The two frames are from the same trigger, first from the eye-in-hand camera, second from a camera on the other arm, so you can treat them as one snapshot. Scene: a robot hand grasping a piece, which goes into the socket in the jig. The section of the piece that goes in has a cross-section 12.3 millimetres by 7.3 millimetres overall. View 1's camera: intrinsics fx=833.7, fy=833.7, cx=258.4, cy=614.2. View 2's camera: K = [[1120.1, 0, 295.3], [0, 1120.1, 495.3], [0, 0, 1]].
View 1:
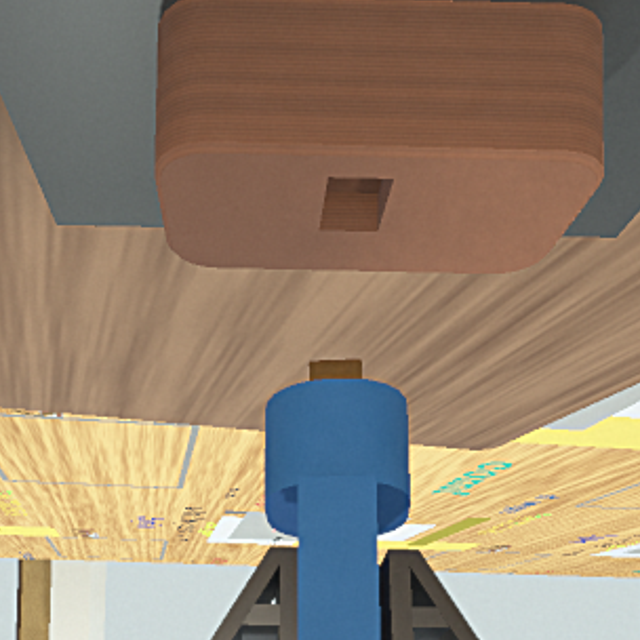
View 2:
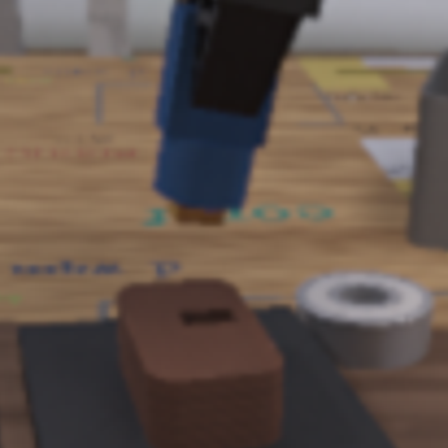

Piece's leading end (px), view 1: (335, 381)
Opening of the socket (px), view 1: (354, 206)
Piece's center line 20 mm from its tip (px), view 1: (337, 509)
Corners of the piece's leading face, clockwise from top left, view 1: (310, 360), (360, 358), (358, 400), (312, 402)
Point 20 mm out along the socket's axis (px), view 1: (353, 341)
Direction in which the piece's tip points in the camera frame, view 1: [0.01, -0.97, 0.25]
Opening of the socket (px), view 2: (208, 316)
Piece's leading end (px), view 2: (194, 220)
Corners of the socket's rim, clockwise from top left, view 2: (178, 312), (230, 308), (238, 321), (185, 325)
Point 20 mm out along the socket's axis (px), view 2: (207, 241)
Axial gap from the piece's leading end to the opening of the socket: 24.9 mm
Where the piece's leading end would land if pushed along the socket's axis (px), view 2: (195, 314)
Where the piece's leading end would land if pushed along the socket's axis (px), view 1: (336, 215)
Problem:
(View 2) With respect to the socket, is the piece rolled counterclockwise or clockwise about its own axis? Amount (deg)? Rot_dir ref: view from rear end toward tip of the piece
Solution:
6° counterclockwise
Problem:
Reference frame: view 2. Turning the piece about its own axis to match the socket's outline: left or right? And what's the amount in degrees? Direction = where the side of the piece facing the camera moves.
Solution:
6° left
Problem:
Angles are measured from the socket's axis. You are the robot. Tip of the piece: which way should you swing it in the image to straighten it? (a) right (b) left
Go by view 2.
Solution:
a
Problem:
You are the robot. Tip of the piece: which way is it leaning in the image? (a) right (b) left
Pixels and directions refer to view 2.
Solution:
b
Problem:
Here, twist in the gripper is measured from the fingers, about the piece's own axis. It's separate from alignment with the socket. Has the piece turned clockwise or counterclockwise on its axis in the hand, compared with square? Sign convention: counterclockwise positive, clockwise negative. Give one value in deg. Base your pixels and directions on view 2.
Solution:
6
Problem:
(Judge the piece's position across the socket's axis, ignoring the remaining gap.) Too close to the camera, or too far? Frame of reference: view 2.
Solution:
Too far.
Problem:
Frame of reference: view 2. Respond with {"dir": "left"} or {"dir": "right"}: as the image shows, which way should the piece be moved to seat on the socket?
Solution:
{"dir": "right"}
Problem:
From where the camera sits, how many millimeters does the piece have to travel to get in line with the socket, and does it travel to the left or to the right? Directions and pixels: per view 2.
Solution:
3.2 mm, to the right
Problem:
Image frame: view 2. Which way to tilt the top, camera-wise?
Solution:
Toward the camera.
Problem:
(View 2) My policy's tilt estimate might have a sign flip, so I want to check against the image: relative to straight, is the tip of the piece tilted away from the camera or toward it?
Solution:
The tip is tilted toward the camera.
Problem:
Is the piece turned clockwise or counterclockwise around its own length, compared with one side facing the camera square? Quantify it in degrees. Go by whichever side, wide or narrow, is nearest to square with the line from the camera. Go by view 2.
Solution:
Can't tell exactly from this view: somewhere between 6° counterclockwise and 47° counterclockwise. A closer look or another angle would help.
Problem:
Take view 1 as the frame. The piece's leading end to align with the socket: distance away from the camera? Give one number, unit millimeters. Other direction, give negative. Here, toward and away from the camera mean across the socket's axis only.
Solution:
-2.5
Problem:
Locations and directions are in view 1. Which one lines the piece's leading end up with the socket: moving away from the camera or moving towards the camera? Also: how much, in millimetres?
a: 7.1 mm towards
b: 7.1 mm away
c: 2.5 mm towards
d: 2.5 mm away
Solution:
c
